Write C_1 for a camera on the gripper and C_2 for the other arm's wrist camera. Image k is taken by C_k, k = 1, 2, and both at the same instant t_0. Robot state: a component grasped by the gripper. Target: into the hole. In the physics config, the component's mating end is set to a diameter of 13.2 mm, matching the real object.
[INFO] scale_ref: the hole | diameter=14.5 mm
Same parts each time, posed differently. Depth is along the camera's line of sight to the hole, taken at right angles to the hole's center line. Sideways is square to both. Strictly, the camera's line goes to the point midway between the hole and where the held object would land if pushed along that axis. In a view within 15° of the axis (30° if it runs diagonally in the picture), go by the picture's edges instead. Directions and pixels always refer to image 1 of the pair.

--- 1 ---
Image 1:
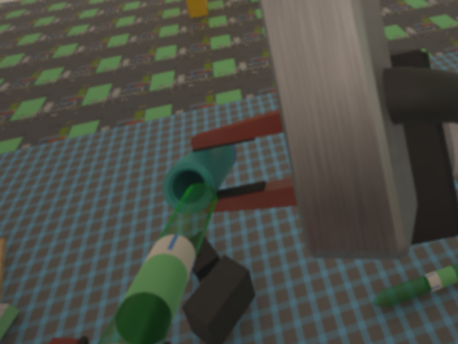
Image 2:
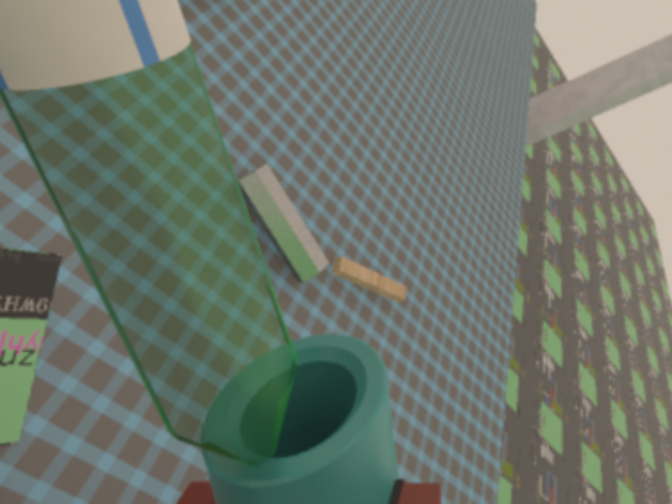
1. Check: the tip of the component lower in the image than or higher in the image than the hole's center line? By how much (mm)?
0 mm

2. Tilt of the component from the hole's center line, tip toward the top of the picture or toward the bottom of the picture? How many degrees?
Up, 3°

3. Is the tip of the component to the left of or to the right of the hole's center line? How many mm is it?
Right, 8 mm
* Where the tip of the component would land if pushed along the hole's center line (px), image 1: [205, 187]

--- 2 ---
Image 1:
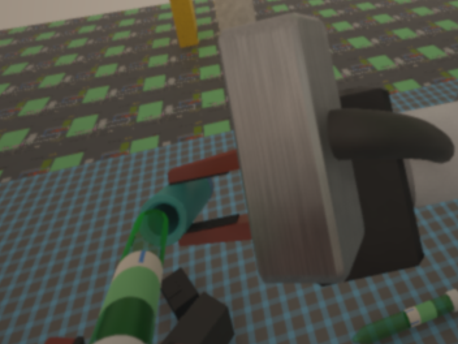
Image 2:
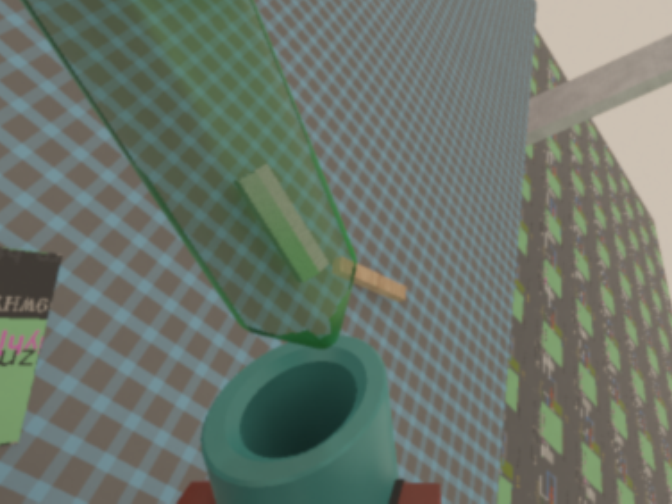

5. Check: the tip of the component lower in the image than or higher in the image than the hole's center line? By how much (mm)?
Higher, 6 mm

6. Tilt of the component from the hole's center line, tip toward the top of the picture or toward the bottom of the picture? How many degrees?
0°

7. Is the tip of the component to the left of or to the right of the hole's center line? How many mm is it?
0 mm
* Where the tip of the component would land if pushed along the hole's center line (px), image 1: [163, 207]

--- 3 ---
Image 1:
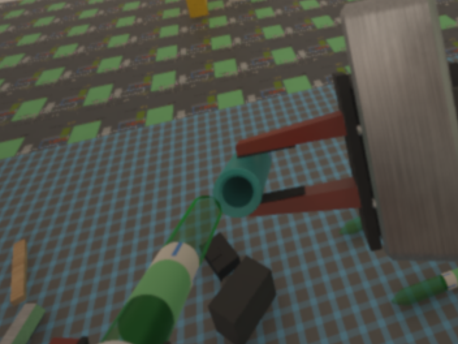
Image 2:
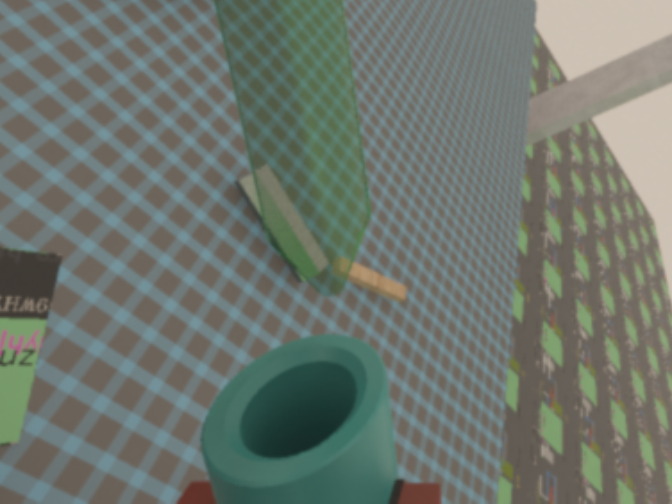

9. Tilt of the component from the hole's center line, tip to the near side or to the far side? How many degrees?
Far side, 2°

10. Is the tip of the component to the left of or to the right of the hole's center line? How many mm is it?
Left, 8 mm
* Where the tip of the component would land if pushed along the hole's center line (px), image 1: [216, 192]

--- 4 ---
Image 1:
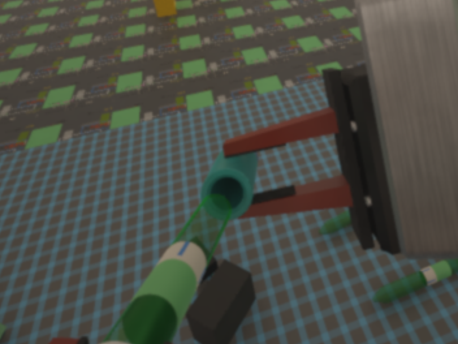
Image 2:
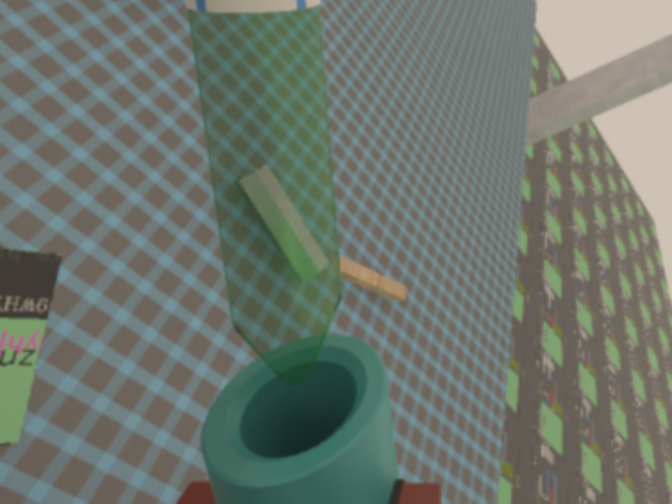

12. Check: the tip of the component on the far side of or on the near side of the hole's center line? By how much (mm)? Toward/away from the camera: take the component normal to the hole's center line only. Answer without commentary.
Far side, 2 mm

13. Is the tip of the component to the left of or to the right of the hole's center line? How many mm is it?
Left, 1 mm
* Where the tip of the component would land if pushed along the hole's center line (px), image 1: [222, 198]

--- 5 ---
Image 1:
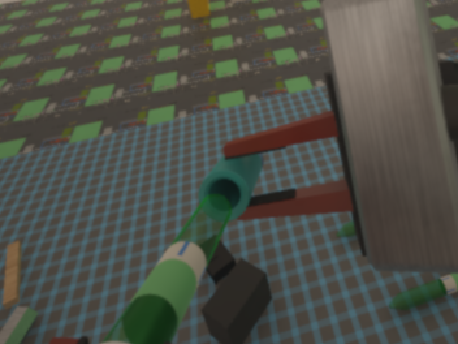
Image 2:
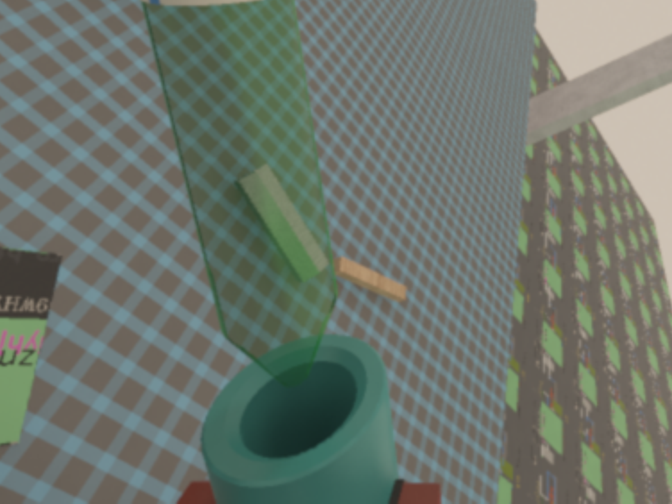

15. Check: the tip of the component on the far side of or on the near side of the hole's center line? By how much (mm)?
0 mm

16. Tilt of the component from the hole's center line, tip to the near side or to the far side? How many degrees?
0°

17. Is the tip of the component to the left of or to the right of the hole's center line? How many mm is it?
0 mm
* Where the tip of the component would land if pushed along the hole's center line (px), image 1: [223, 196]
